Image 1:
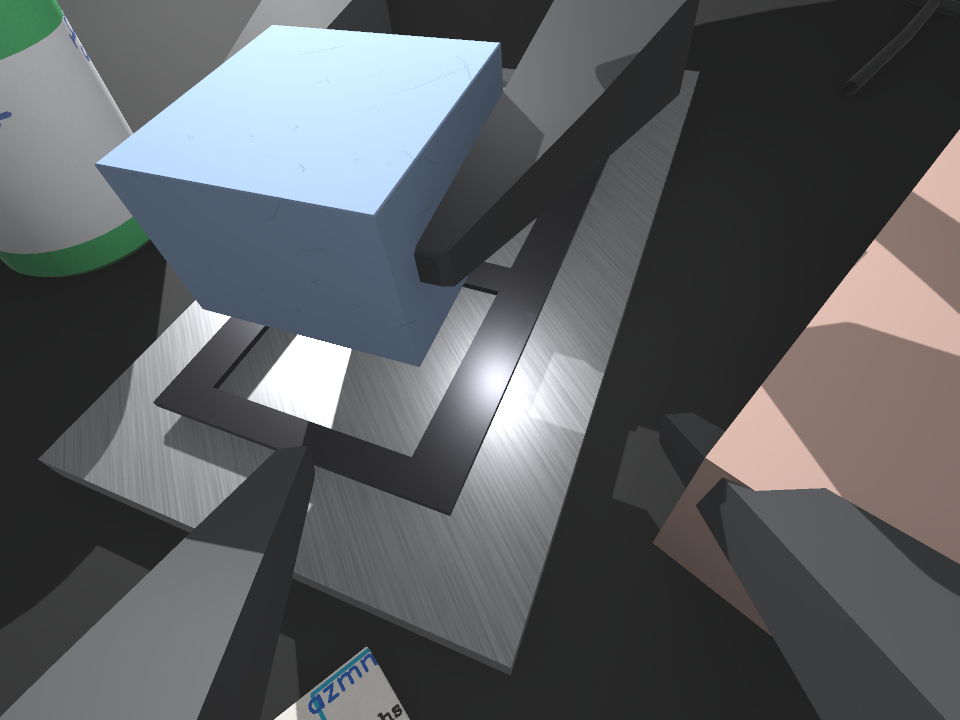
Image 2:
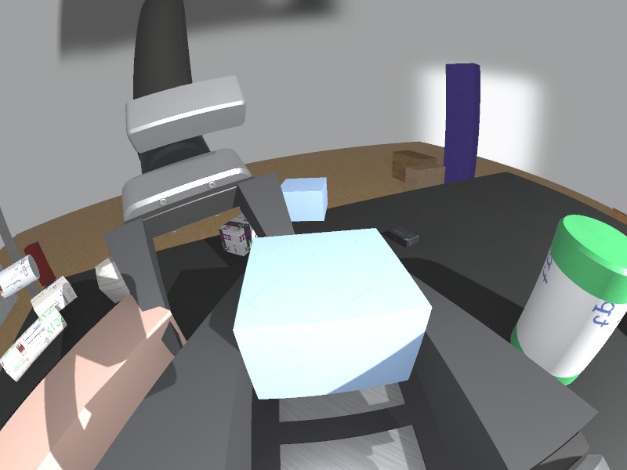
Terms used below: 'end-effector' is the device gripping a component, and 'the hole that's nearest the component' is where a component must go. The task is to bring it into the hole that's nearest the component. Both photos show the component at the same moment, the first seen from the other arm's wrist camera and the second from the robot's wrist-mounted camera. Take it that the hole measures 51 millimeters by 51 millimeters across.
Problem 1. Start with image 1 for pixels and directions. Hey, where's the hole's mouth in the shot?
(364, 336)
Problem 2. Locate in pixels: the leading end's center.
(364, 252)
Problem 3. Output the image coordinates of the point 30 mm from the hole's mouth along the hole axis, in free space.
(332, 238)
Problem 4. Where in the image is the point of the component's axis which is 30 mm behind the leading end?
(317, 115)
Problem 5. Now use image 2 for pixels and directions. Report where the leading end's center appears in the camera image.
(325, 339)
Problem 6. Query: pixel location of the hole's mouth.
(335, 365)
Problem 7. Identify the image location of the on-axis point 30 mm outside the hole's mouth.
(334, 321)
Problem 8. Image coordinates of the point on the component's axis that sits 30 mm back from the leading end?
(324, 273)
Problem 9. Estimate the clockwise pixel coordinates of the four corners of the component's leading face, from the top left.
(264, 304), (370, 293), (408, 380), (258, 399)
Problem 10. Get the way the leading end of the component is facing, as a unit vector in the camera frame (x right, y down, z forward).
[0.04, 0.90, 0.43]
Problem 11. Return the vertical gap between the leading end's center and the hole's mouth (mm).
24.5 mm
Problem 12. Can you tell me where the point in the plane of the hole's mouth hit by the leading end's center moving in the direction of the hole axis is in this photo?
(327, 373)
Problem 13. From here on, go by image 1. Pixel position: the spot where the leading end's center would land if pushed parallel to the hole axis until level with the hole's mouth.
(385, 329)
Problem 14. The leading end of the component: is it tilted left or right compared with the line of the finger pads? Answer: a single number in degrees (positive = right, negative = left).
0
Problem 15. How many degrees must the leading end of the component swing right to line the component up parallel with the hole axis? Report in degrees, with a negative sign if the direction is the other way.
-3
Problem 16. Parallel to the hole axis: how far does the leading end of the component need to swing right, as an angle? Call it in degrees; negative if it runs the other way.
-3
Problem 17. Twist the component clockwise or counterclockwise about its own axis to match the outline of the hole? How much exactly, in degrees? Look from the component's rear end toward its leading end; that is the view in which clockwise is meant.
Clockwise, 1°
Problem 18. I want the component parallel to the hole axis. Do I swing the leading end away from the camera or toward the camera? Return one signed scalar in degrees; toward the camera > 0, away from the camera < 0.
1
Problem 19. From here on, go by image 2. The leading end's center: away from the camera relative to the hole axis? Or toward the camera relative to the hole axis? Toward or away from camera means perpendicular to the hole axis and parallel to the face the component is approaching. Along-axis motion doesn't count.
Toward
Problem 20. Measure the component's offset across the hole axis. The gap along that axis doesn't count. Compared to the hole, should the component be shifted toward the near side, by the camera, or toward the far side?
Toward the far side, 4.1 mm.
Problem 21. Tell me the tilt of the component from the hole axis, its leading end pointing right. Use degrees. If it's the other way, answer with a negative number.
-2
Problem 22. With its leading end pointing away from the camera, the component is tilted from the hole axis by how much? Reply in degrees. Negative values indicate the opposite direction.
-3
